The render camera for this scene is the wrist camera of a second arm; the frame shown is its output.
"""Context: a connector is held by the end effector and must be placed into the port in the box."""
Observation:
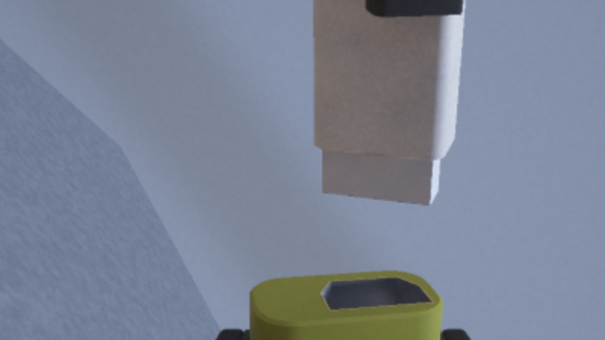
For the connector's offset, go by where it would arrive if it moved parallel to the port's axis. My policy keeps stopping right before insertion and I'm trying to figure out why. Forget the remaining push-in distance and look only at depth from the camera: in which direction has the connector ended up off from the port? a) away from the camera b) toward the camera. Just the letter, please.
b

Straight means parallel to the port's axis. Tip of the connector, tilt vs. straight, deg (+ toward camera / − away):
-4°

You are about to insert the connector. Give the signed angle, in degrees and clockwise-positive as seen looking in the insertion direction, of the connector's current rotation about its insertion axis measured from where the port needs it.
+31°

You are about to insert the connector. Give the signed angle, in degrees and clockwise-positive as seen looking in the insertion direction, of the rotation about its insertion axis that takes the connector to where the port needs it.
-31°

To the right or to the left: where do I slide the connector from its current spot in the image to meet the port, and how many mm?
To the left, 1.0 mm
